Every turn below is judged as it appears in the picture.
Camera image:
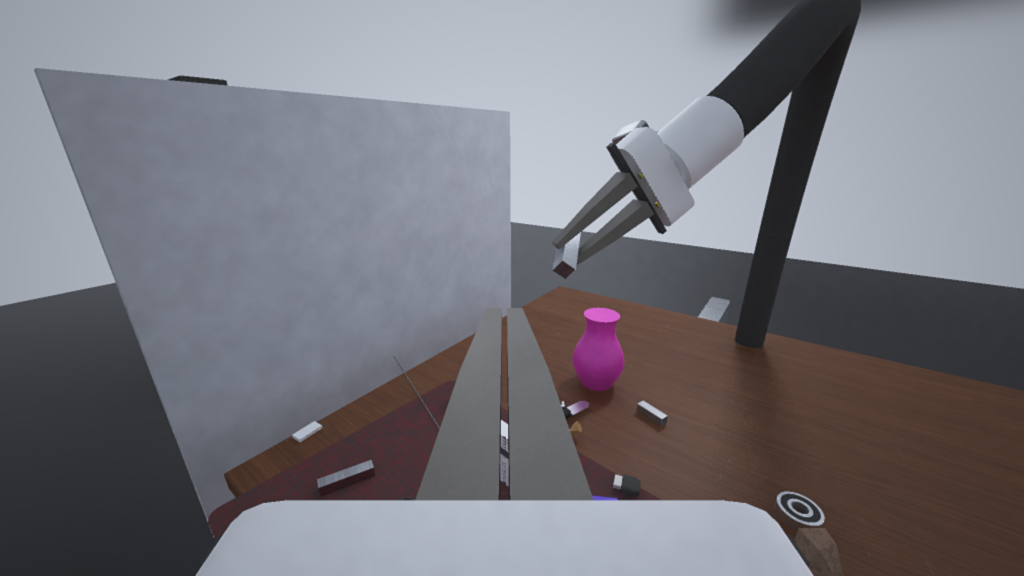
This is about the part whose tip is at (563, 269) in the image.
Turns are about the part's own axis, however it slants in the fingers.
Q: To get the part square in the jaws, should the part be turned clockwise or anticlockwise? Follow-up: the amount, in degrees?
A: 19 degrees clockwise
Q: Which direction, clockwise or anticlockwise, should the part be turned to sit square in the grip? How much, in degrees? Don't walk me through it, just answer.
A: 19 degrees clockwise
